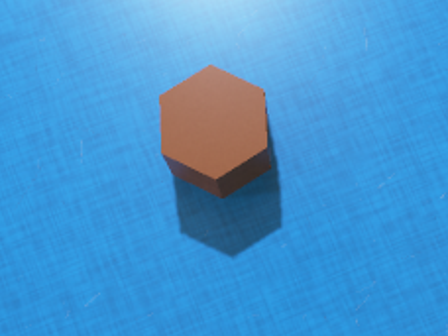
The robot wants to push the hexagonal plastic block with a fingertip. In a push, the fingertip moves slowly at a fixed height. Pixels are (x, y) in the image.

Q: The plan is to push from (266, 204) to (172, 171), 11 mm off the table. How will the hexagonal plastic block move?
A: It slides, and turns clockwise by about 45° (seen from above).
